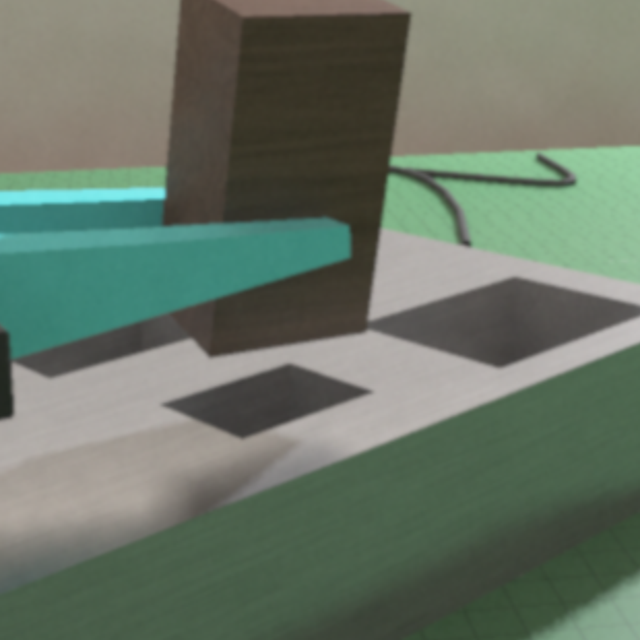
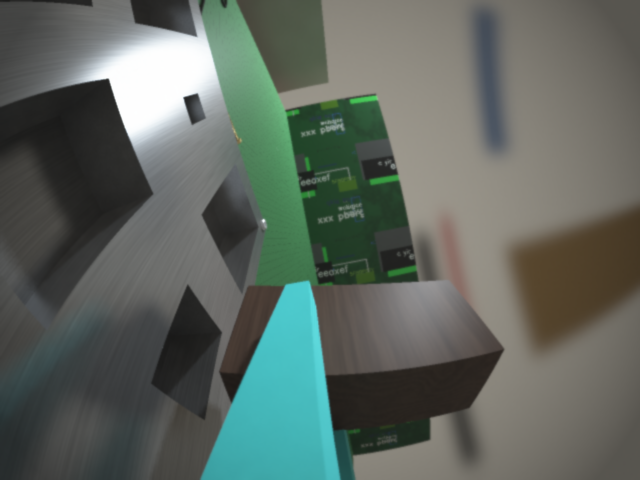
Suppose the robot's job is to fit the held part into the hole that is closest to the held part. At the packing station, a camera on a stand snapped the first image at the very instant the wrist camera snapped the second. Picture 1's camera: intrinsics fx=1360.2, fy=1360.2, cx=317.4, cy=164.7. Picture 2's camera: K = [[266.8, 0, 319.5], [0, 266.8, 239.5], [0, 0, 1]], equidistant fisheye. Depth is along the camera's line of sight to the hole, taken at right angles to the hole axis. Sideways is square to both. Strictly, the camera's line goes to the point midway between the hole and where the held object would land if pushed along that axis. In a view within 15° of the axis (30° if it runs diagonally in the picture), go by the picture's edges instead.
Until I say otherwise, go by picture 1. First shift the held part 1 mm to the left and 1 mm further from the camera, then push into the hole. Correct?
No. That move goes the wrong way. Tilt the held part's back end 7° to the left and 10° further from the camera, pivoting on its tip. Turn it 13° anticlockwise, as seen from its back end. Move the held part 1 mm to the right and 1 mm further from the camera. Then slide it straight in.

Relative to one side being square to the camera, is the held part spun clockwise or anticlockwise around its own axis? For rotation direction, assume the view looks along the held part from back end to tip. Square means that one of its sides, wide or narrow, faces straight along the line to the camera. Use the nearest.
Anticlockwise
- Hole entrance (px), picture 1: (268, 398)
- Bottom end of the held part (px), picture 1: (260, 316)
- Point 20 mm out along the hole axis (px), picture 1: (264, 287)
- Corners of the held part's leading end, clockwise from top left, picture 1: (155, 300), (304, 279), (366, 333), (209, 359)
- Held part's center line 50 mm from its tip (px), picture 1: (291, 36)
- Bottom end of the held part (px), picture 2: (243, 354)
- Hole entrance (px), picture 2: (193, 353)
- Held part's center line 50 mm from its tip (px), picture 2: (441, 345)
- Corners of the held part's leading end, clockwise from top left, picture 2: (247, 285), (257, 344), (241, 428), (218, 371)
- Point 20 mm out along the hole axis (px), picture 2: (262, 348)
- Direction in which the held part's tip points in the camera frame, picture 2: [-1.00, 0.01, -0.04]
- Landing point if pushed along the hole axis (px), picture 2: (192, 357)
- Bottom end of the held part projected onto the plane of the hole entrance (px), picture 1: (262, 400)
